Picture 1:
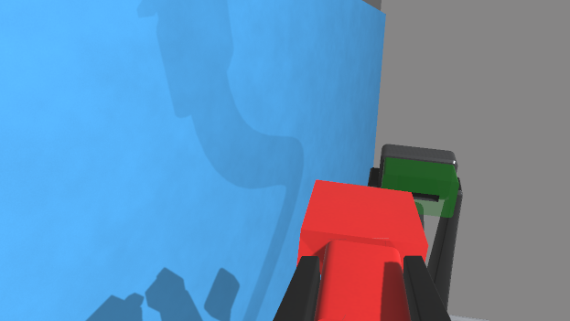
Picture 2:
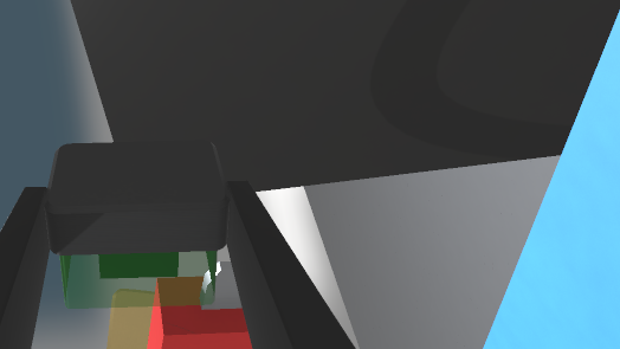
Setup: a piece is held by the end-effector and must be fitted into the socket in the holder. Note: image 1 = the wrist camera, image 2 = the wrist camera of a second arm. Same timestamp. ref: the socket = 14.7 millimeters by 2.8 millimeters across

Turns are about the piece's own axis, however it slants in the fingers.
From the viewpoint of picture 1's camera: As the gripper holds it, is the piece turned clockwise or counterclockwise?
Clockwise

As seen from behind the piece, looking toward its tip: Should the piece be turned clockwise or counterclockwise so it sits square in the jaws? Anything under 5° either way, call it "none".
Counterclockwise

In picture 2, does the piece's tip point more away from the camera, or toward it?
Toward

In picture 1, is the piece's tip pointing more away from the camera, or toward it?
Away

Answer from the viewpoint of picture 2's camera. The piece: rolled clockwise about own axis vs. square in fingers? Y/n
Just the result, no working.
No
